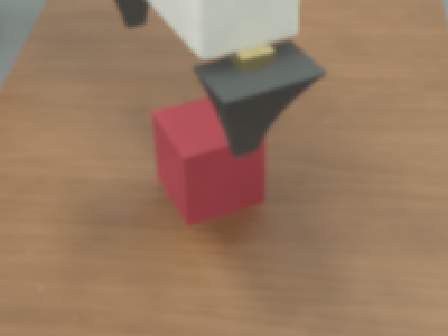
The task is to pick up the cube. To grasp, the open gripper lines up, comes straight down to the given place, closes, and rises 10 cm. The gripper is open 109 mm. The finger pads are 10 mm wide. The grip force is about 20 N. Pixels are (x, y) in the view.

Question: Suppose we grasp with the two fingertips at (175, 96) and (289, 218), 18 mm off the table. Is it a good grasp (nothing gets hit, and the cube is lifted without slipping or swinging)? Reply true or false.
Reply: true
